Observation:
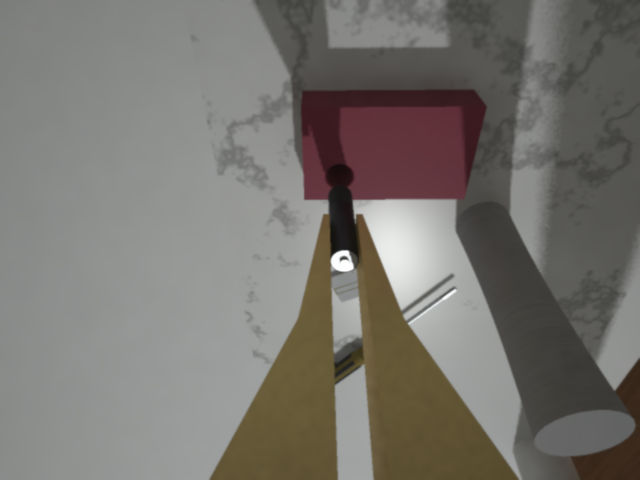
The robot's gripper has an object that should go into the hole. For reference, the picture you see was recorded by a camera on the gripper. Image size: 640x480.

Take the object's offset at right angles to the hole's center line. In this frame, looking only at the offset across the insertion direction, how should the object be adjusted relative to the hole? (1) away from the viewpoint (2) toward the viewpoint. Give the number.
2

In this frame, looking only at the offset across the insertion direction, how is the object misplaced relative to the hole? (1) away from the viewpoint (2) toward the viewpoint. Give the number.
1

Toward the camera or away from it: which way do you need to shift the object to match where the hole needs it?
Toward
